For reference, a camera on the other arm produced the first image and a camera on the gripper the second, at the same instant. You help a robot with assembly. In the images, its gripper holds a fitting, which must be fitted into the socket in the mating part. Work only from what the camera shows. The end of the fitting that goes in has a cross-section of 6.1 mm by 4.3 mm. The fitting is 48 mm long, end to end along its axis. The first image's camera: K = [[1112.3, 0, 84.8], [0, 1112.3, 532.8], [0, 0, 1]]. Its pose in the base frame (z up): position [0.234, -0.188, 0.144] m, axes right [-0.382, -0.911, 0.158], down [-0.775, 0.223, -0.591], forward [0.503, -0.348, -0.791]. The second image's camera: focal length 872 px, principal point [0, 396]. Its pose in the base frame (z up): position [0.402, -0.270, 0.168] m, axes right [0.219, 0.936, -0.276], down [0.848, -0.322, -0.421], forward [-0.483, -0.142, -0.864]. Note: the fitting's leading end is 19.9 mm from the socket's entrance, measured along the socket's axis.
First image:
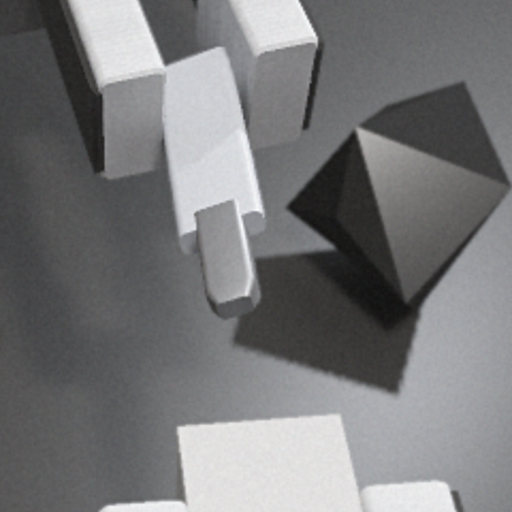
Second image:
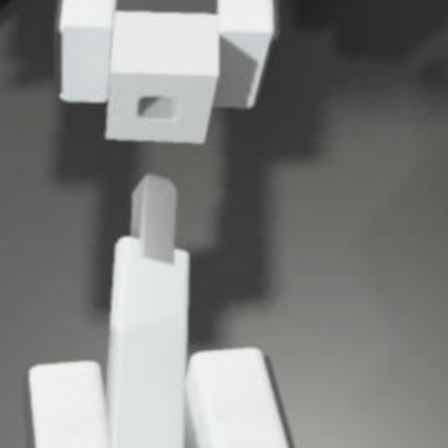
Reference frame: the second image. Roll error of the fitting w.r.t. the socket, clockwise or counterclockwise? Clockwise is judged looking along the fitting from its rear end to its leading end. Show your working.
Across its leading end, its midline runs from [143, 179] to [168, 186]
Matched to the socket, that would run from [142, 182] to [169, 183]
So it's rolled about 18° clockwise
Final answer: Clockwise

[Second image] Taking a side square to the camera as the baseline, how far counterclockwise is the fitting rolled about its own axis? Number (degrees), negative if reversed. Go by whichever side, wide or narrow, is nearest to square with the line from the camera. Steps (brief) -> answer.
Across its leading end, its midline runs from [143, 179] to [168, 186]
Square to the camera, that would run from [142, 182] to [169, 182]
So it's rolled about 22° clockwise
Final answer: -22

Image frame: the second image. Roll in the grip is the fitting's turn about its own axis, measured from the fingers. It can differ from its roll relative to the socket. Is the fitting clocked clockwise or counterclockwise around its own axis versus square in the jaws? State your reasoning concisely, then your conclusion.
Across its leading end, its midline runs from [143, 179] to [168, 186]
Square in the fingers, that would run from [142, 182] to [169, 183]
So it's rolled about 17° clockwise
Final answer: Clockwise

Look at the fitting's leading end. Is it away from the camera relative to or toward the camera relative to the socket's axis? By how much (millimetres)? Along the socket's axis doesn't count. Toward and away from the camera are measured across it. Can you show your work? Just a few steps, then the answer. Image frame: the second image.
The second image: leading end at [155, 182], socket at [158, 108]
The first image: leading end at [235, 307], socket at [253, 464]
Let g be the gap along the axis, d the offset away from the second image's camera, and s the offset to the right in the second image
s ≈ 0.0 mm
In the second image it looks 10.9 mm out along the axis: 0.71 g + 0.71 d = 10.9
In the first image it looks 18.6 mm out along the axis: 0.8 g - 0.58 d + 0.14 s = 18.6
Solving: g = 19.9 mm, d = -4.6 mm
Final answer: Toward, 4.6 mm

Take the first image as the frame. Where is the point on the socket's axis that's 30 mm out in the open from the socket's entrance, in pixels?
[221, 276]

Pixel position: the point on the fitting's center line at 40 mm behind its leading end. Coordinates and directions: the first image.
[198, 101]

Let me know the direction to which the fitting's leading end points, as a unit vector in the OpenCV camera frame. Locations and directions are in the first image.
[0.05, 0.83, -0.56]

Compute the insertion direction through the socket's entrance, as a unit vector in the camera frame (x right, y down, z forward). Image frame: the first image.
[0.05, 0.83, -0.56]

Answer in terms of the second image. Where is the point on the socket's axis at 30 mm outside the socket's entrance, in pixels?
[152, 253]

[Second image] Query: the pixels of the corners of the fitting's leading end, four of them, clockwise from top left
[146, 173], [172, 180], [164, 191], [139, 185]

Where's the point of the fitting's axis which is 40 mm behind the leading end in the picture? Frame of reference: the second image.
[144, 415]

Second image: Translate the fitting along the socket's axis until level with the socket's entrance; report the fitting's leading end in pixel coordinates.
[160, 88]

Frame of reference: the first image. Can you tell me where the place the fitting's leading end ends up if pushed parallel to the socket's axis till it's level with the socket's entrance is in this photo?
[258, 438]
